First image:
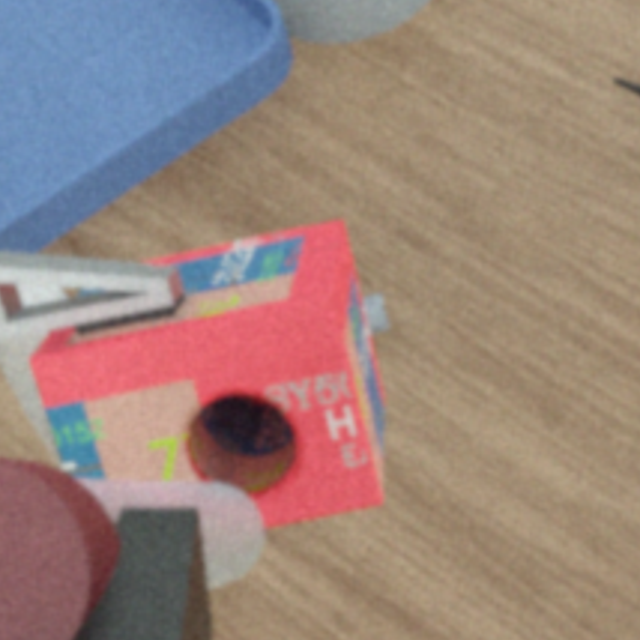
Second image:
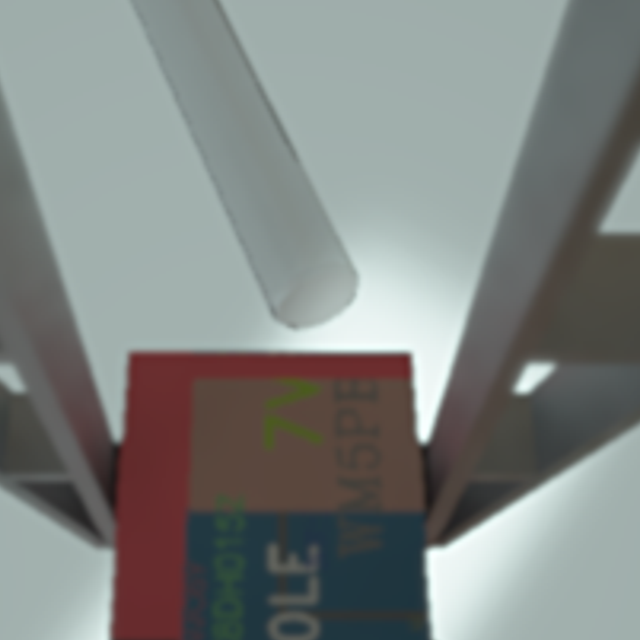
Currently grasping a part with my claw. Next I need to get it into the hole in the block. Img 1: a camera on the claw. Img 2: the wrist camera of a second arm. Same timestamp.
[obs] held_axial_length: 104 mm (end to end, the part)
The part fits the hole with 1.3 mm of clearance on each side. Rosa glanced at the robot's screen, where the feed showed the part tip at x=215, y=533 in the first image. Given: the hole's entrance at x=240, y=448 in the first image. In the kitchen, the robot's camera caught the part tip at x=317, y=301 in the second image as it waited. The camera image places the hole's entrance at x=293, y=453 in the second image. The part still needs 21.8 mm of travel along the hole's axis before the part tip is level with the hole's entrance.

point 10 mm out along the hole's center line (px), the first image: x=234, y=473
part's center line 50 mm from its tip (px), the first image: x=136, y=546
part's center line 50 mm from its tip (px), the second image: x=200, y=56
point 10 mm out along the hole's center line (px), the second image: x=292, y=386
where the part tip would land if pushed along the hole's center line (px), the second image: x=321, y=445
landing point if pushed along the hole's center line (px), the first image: x=230, y=475

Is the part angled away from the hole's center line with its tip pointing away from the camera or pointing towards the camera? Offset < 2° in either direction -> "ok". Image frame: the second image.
ok

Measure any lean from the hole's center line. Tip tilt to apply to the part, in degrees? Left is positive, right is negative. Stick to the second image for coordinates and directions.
+20°

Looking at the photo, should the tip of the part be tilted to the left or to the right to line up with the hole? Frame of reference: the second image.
To the left.

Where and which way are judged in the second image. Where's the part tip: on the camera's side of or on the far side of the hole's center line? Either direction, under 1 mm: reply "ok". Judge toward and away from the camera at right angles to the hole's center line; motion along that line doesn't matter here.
camera's side

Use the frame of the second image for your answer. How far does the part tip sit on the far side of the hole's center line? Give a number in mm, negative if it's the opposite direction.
-2.1
